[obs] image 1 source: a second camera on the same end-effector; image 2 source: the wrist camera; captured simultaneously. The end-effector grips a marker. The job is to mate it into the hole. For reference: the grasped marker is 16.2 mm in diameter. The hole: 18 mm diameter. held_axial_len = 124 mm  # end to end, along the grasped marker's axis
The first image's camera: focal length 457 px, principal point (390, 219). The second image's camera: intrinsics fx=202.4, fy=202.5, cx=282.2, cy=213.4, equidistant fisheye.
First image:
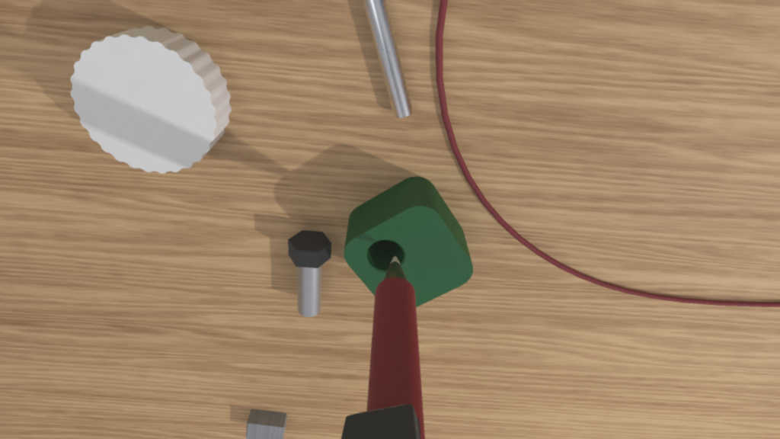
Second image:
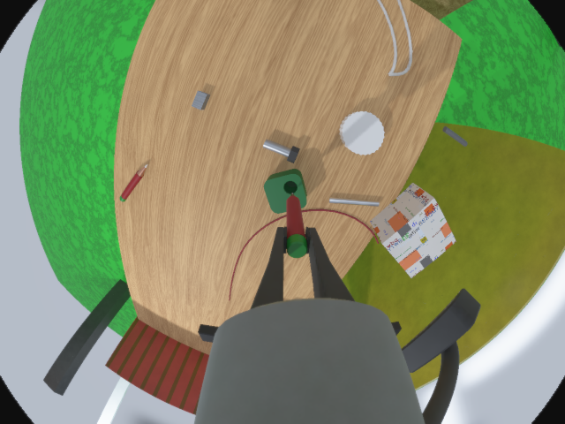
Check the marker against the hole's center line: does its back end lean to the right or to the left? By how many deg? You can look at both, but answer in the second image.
right, 5.9°
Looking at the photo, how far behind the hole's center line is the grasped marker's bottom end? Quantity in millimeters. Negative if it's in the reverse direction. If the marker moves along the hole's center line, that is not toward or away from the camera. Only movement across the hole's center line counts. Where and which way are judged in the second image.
5.0
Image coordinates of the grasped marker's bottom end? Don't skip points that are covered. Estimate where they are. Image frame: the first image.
(395, 257)
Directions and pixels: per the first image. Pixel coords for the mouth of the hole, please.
(385, 256)
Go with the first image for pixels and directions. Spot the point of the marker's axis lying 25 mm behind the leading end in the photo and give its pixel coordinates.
(395, 288)
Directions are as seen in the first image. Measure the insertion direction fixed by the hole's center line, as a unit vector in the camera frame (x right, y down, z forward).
[0.00, -0.51, 0.86]
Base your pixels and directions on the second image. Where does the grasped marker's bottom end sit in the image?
(292, 193)
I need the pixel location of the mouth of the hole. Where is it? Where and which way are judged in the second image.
(290, 187)
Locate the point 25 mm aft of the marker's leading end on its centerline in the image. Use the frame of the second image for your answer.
(292, 200)
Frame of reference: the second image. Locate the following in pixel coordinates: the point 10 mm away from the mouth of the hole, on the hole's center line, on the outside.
(290, 190)
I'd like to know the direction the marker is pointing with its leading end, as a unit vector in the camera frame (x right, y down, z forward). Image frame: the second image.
[0.01, -0.45, 0.90]
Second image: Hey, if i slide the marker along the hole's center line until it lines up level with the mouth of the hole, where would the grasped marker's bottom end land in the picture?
(292, 191)
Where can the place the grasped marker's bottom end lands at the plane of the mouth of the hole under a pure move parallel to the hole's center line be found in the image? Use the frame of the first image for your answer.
(394, 248)
